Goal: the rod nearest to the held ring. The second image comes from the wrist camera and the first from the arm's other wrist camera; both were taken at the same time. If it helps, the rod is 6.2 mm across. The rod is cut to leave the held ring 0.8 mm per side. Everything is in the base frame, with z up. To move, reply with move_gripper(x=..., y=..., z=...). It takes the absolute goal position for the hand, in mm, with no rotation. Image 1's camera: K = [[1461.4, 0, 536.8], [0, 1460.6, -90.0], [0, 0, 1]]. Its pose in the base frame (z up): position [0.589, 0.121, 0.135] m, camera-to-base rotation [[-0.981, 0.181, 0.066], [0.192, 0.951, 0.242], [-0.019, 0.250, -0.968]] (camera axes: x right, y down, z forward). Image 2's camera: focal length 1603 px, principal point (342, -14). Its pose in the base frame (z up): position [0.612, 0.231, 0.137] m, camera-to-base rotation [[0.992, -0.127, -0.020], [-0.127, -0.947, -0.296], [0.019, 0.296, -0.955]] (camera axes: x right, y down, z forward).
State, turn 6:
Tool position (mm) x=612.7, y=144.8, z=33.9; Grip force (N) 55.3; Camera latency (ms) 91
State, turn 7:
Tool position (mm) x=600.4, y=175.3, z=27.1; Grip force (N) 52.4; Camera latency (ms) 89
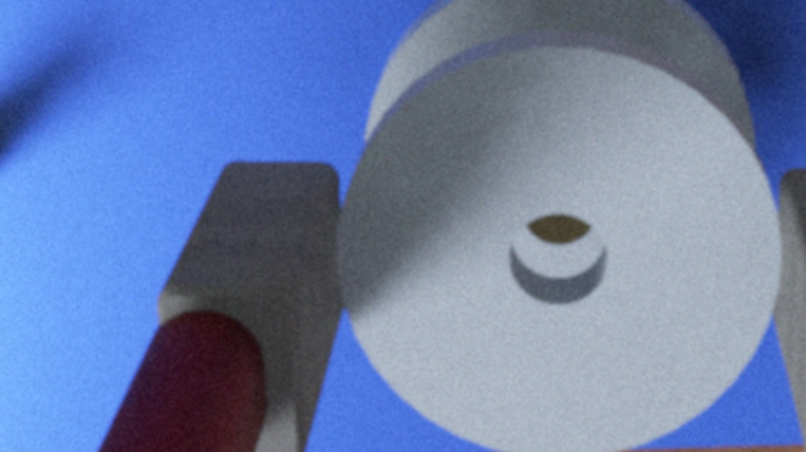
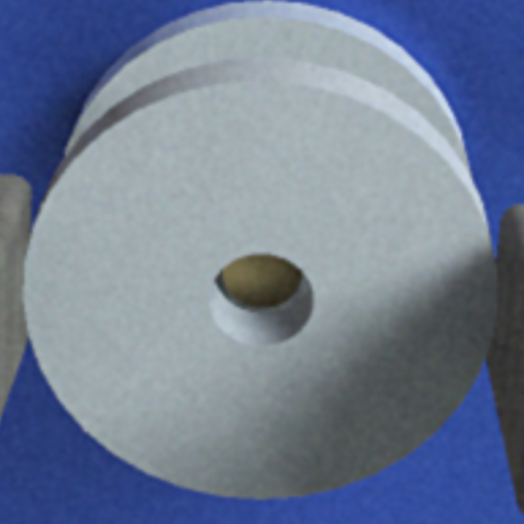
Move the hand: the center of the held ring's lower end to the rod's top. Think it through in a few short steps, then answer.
Now at x=600.4, y=175.3, z=27.1
Move by x=-0.3, y=-1.2, z=-1.8
x: 600.4 - 0.3 = 600.1
y: 175.3 - 1.2 = 174.1
z: 27.1 - 1.8 = 25.3
Answer: move_gripper(x=600.1, y=174.1, z=25.3)
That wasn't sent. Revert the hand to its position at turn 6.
move_gripper(x=612.7, y=144.8, z=33.9)
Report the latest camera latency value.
89 ms
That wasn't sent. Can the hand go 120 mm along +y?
move_gripper(x=600.4, y=295.3, z=27.1)
